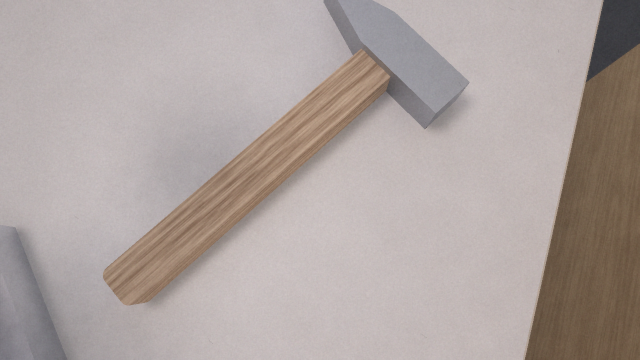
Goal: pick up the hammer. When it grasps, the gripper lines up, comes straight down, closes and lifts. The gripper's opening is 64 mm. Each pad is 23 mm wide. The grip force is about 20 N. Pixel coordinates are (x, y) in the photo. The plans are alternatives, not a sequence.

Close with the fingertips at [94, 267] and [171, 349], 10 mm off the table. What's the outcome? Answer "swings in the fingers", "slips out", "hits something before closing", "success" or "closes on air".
swings in the fingers

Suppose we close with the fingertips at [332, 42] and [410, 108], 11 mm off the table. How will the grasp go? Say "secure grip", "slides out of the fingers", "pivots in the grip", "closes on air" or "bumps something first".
bumps something first

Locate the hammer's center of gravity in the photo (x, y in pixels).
[380, 69]

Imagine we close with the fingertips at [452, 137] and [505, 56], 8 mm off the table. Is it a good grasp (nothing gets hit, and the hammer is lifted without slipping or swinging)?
No

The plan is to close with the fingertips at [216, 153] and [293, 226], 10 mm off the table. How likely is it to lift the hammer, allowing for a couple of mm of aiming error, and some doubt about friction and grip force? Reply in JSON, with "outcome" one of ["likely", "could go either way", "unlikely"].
{"outcome": "could go either way"}

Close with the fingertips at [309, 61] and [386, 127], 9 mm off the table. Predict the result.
It's held firmly, and lifts cleanly.

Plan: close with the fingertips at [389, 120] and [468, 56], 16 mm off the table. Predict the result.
It's held firmly, and lifts cleanly.
